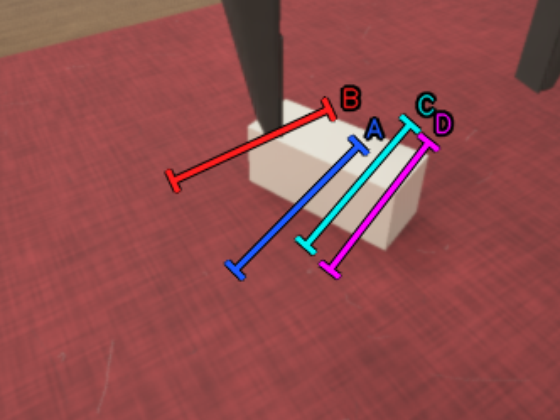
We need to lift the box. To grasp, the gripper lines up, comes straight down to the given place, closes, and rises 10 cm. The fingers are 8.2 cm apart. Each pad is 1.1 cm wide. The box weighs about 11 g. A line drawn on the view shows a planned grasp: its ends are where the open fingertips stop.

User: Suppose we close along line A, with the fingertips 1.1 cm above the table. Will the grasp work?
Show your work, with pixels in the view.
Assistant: Open fingertips: [235, 270] and [358, 145]
Way in: clear.
The fingers overlap it by 1.6 cm from their tips.
Width at the pads: 2.5 cm
Once gripped, the pads press on it head-on.
Weight: about 11 g
Center of mass: [331, 168], 0.0 cm horizontally from the middle of where it's gripped
The pads can hold that.
Answer: Yes.
